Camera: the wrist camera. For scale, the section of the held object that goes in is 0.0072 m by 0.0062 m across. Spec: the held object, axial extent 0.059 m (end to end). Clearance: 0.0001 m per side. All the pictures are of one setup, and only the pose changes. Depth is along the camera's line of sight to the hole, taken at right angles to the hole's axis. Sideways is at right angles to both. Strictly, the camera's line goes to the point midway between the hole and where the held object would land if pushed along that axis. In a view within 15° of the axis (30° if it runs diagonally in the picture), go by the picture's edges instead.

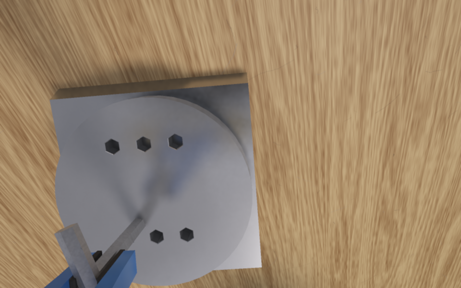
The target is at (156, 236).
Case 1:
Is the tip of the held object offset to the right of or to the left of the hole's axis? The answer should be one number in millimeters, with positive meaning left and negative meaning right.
10.6

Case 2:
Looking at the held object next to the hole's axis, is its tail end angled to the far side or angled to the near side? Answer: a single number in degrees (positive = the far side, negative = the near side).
-6

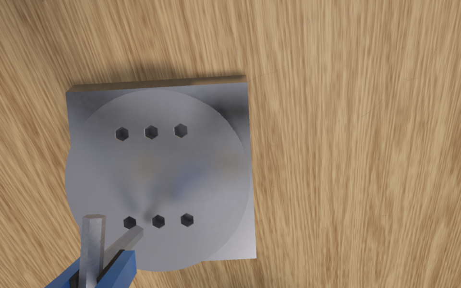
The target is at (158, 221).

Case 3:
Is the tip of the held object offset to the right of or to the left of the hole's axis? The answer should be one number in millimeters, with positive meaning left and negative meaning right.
8.0

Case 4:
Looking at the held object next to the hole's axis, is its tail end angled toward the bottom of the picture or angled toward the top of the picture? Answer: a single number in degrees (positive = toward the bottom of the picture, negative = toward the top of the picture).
-6

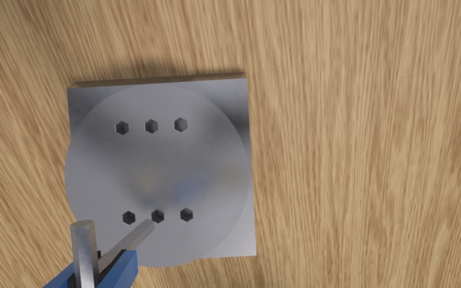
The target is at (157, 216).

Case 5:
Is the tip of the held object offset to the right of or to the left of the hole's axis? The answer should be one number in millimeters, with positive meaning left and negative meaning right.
1.9

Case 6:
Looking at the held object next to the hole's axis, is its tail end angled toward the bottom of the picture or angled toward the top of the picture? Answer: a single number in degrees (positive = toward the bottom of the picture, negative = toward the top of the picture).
2

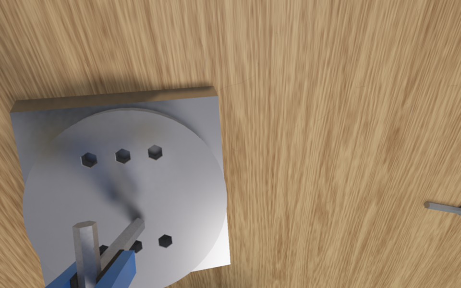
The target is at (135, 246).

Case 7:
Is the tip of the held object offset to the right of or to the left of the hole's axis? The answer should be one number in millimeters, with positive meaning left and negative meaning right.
-1.0

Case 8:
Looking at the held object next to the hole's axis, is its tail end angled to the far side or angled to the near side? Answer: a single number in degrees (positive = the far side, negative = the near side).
-4

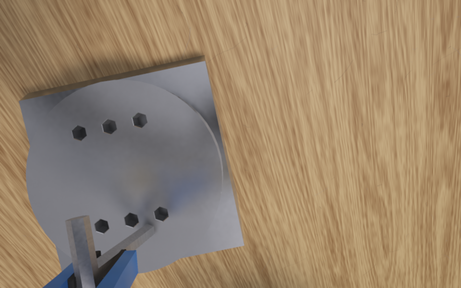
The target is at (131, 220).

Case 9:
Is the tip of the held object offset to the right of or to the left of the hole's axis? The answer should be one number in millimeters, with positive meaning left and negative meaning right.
-8.5

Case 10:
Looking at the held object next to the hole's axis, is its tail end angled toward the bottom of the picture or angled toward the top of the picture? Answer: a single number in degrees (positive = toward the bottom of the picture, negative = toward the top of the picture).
-4

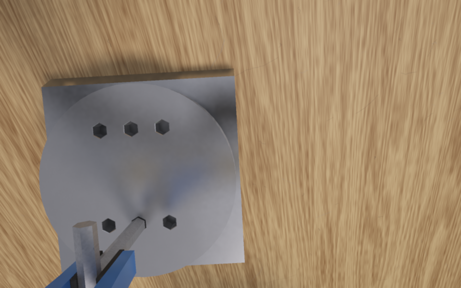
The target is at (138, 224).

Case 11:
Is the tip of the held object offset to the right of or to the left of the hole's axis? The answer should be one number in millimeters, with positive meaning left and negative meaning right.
0.0

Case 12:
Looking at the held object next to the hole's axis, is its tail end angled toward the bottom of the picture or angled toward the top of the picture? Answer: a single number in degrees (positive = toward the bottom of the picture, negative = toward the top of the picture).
0

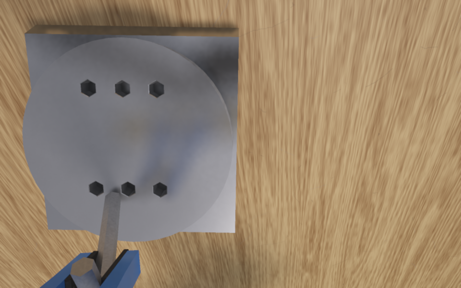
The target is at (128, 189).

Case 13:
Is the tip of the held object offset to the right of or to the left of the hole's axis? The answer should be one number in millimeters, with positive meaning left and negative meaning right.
6.9

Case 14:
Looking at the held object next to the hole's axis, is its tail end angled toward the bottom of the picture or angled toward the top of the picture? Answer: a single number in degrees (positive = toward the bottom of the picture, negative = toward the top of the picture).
18

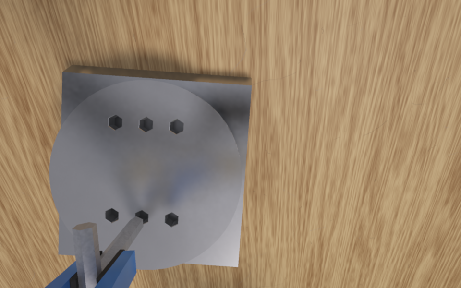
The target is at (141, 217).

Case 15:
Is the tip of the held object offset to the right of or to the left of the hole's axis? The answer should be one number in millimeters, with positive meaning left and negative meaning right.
1.1

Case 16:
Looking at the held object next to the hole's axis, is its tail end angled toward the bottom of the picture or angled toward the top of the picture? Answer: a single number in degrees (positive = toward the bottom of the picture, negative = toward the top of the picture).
1
